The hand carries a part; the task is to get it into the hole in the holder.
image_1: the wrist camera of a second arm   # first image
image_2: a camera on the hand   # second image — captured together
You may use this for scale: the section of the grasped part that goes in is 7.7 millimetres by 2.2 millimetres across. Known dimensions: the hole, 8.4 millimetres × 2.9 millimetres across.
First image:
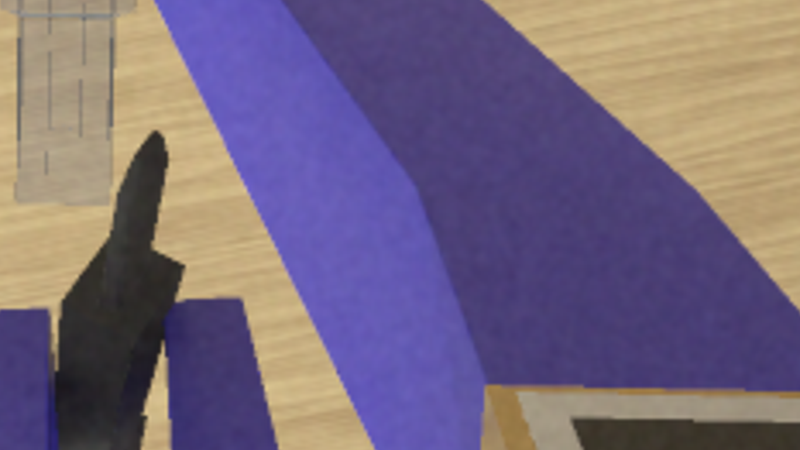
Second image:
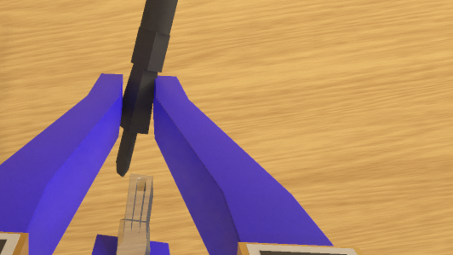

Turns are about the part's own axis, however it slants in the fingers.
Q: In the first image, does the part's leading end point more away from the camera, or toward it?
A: toward
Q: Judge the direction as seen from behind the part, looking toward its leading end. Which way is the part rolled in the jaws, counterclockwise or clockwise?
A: counterclockwise
